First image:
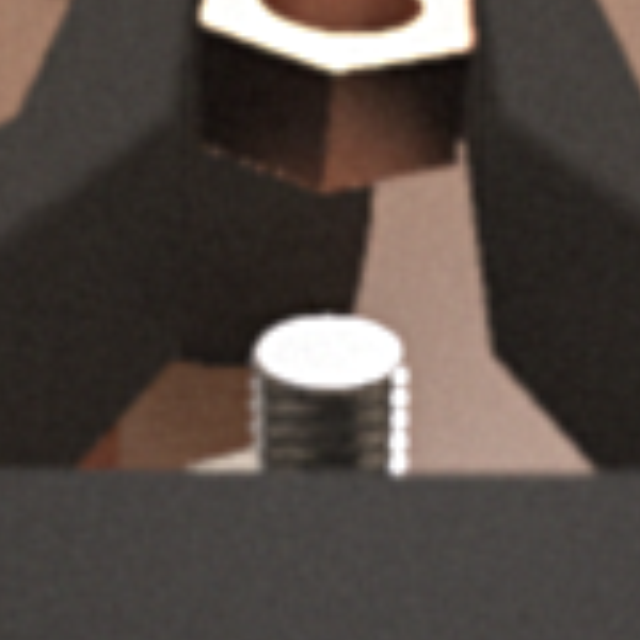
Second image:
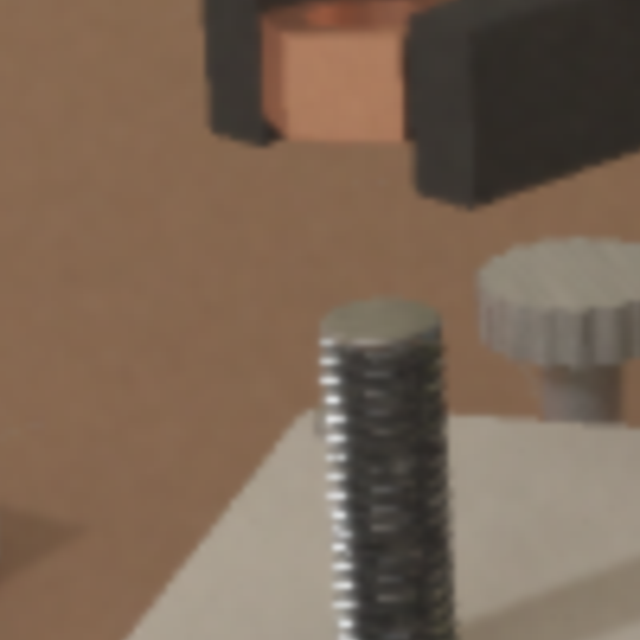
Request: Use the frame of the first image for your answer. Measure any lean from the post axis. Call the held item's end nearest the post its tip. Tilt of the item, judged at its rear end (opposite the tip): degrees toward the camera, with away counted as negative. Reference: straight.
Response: 5°

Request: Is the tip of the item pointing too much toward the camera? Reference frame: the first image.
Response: No

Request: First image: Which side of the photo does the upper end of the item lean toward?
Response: The right.
